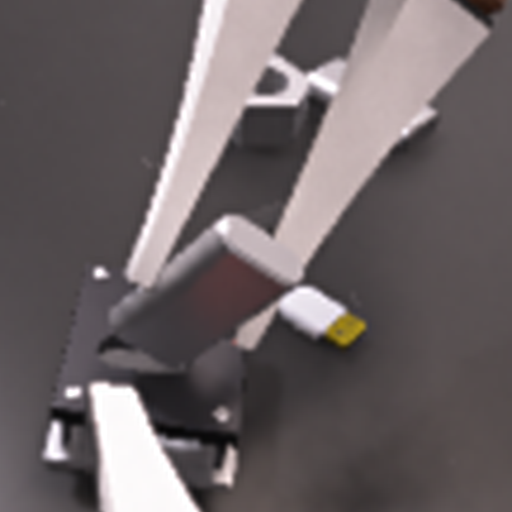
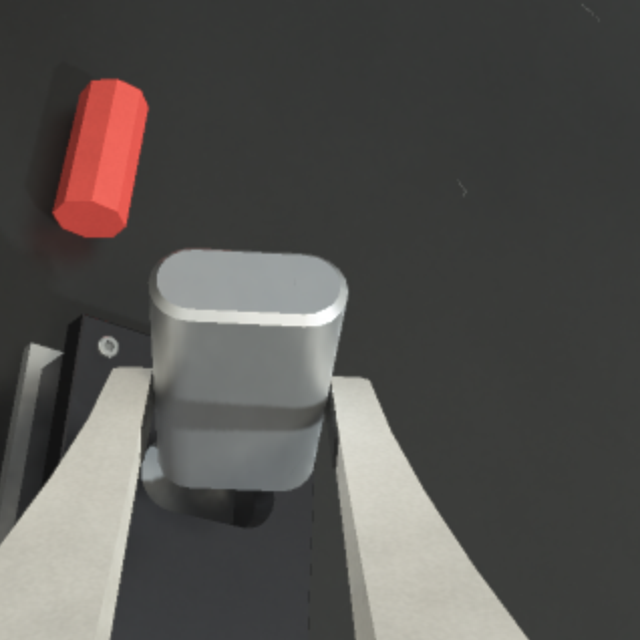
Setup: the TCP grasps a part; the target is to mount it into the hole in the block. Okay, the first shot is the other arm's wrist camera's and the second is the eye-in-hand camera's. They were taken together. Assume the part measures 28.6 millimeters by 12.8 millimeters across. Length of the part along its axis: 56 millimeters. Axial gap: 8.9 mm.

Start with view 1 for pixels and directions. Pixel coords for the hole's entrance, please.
[145, 353]
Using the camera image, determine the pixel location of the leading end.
[147, 338]
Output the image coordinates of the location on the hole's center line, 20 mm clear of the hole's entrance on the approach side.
[150, 305]
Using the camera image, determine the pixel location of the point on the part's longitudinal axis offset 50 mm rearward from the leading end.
[252, 259]
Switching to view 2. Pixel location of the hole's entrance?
[210, 483]
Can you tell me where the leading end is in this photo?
[236, 459]
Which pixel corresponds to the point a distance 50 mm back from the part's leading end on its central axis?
[247, 304]
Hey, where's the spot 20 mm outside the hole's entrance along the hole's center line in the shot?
[270, 458]
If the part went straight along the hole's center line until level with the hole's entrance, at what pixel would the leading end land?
[210, 470]
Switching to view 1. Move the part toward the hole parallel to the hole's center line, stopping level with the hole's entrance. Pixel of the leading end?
[145, 359]
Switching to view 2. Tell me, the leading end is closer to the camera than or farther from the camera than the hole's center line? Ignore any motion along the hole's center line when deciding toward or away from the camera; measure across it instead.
farther
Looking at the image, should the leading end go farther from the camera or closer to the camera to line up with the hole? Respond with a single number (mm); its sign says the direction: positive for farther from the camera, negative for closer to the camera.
-1.1
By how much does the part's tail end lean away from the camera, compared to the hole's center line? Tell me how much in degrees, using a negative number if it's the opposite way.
-24
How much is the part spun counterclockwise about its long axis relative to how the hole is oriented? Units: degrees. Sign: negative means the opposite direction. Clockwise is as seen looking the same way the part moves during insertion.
-1
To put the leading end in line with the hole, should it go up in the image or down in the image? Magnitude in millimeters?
down, 2.2 mm
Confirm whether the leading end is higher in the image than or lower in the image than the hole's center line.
higher
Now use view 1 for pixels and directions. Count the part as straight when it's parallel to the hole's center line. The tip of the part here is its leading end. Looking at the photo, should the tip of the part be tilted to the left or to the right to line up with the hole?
To the right.
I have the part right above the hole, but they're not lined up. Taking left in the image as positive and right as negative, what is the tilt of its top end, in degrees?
-31°
